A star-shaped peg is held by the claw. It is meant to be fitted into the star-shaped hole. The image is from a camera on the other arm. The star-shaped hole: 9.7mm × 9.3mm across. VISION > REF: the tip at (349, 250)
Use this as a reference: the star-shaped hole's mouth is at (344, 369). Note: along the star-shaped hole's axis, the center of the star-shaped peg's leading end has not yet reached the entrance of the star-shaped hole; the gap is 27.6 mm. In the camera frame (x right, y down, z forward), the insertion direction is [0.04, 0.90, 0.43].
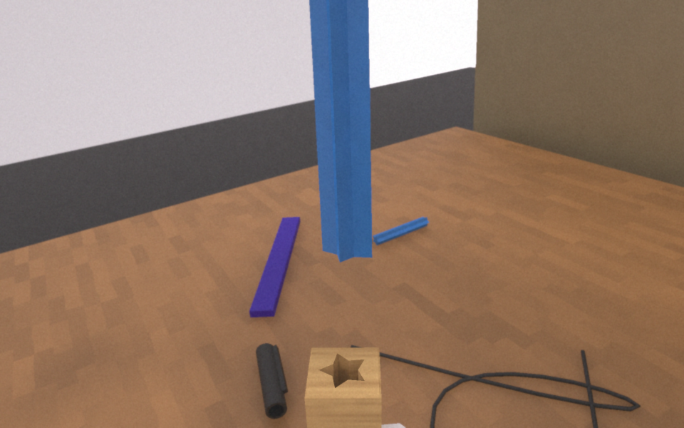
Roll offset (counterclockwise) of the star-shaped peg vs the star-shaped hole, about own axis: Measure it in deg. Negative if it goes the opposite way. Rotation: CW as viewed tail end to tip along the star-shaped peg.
-1.1
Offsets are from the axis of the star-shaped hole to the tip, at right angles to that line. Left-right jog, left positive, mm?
2.0 mm
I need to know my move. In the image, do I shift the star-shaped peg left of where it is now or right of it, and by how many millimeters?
Left of it, 2.0 mm
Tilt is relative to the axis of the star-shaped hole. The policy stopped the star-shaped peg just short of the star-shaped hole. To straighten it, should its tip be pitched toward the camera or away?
Its tip should be pitched away from the camera.
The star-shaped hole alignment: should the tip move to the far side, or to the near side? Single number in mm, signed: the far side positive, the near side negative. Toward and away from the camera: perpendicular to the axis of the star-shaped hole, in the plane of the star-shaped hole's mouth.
+0.5
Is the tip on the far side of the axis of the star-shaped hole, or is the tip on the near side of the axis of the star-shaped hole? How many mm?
0.5 mm to the near side
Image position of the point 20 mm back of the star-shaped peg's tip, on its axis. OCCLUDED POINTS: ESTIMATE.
(346, 137)
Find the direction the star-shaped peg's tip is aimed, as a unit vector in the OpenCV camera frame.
[0.03, 0.93, 0.36]
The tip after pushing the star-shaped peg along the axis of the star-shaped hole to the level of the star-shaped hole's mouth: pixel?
(354, 371)
